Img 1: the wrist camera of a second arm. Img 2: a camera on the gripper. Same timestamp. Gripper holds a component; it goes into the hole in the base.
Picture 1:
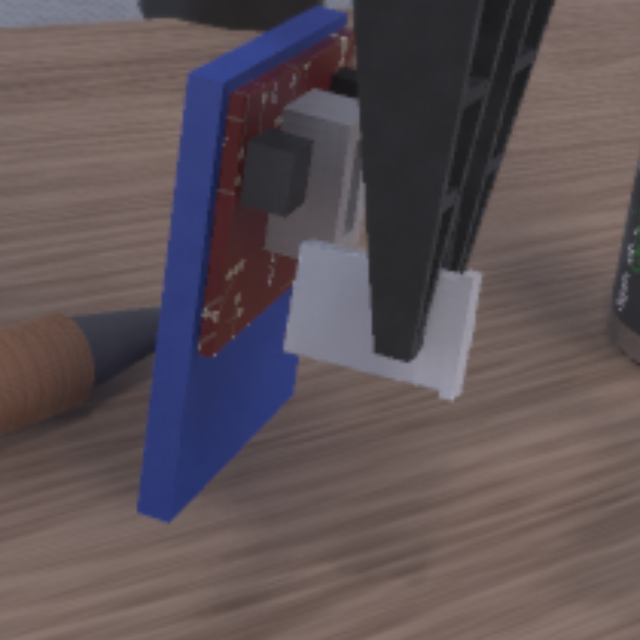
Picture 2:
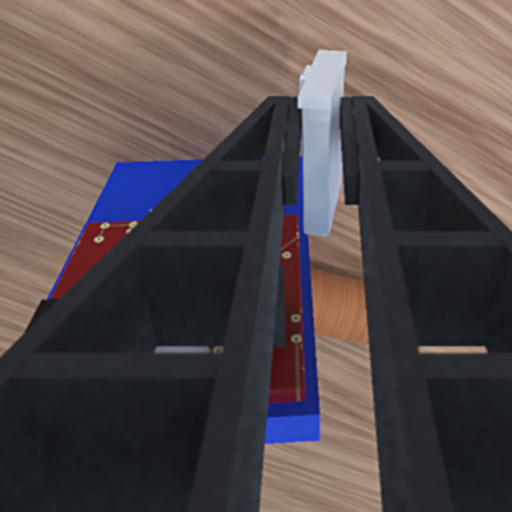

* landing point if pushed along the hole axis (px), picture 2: (324, 216)
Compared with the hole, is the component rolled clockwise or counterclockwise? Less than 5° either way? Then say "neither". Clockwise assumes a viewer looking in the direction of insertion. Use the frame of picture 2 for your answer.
clockwise
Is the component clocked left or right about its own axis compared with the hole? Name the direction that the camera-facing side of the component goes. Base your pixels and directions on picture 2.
left
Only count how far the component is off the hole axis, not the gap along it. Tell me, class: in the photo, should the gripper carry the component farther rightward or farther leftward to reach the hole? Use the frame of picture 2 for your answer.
It should carry it farther leftward.
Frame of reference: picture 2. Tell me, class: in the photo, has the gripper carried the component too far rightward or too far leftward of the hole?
It has carried it too far rightward.
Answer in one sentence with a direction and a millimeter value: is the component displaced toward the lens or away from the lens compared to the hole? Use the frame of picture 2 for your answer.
It is displaced 6 mm away from the lens.
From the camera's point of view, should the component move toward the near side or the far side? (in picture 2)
Toward the near side.
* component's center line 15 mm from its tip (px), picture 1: (388, 317)
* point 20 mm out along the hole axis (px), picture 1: (467, 217)
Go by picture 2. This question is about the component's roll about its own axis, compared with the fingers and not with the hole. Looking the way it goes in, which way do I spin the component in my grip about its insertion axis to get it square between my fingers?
Counterclockwise
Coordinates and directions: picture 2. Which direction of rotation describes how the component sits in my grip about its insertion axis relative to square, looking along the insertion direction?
Clockwise
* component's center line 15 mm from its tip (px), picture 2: (324, 136)
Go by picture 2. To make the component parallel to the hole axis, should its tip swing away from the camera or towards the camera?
towards
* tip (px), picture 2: (324, 205)
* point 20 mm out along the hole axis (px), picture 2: (158, 150)
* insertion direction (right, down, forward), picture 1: [-0.94, -0.23, 0.24]
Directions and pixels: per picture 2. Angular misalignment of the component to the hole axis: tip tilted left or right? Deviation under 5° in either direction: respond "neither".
neither
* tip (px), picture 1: (296, 294)
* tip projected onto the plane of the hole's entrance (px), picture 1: (282, 290)
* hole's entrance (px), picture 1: (354, 186)
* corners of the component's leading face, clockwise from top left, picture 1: (300, 241), (311, 238), (292, 346), (281, 351)
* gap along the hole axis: 2 mm
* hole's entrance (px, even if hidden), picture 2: (172, 251)
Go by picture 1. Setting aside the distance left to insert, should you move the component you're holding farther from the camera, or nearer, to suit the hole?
Farther
